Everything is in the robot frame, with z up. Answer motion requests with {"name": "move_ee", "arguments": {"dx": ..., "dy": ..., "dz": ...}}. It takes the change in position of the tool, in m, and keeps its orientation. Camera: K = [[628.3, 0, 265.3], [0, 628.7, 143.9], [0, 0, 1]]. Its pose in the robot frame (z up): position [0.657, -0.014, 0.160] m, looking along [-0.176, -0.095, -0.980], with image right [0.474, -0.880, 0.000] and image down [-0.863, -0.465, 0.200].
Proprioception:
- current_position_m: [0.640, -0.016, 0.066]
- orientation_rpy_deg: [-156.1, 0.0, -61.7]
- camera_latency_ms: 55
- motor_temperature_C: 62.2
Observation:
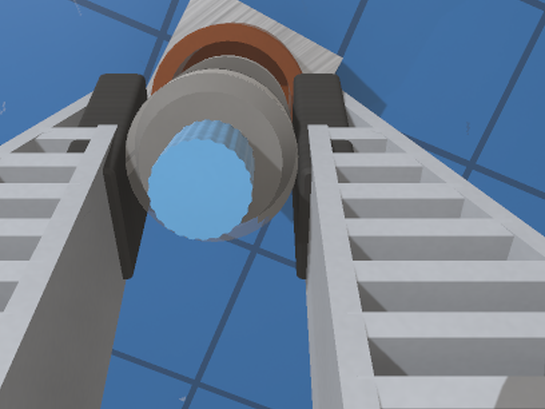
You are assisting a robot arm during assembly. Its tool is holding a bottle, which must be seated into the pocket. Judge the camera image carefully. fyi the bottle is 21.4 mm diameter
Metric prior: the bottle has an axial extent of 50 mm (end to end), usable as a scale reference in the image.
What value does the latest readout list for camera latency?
55 ms
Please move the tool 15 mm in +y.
{"name": "move_ee", "arguments": {"dx": 0.000, "dy": 0.015, "dz": 0.000}}
